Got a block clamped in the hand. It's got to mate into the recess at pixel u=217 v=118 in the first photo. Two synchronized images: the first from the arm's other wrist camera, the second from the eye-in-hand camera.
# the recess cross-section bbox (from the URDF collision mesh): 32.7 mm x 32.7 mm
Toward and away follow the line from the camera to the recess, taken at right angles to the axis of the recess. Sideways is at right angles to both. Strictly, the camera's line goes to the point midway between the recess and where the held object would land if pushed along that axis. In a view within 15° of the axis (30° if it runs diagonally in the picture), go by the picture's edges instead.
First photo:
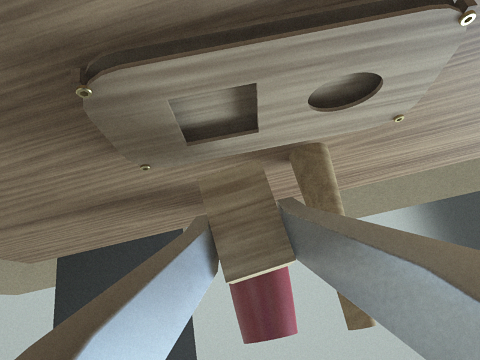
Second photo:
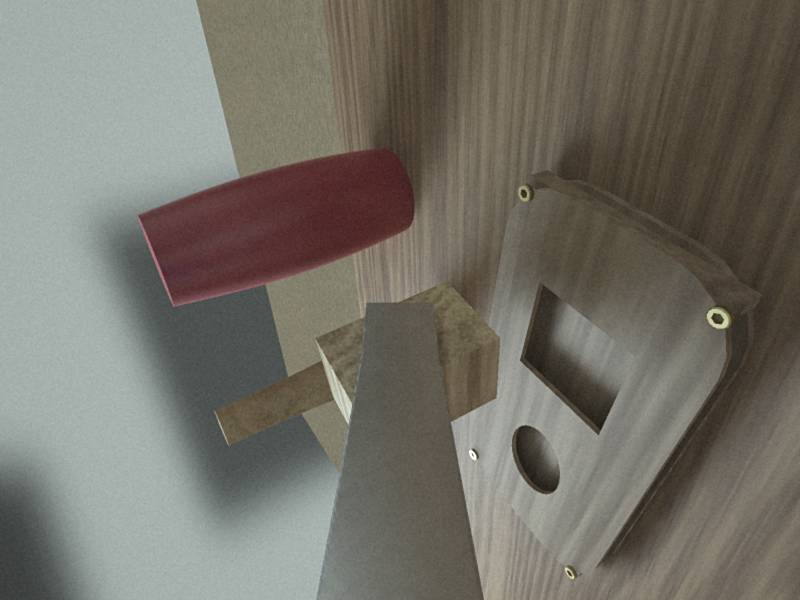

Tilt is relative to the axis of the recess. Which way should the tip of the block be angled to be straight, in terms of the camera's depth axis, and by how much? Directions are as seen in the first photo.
Away from the camera, 4°
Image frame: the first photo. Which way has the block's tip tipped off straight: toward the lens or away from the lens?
Toward the lens, by 4°.
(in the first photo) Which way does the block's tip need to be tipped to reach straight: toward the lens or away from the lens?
Away from the lens, by 4°.
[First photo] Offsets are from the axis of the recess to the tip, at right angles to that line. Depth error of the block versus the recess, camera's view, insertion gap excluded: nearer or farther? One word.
farther
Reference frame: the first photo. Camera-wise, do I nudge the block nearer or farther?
nearer
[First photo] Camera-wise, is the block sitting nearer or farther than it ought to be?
farther
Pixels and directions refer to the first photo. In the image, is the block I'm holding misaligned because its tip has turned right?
No
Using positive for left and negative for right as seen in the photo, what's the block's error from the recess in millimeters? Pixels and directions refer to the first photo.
-1 mm
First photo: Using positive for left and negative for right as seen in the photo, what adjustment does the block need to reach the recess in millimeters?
+1 mm
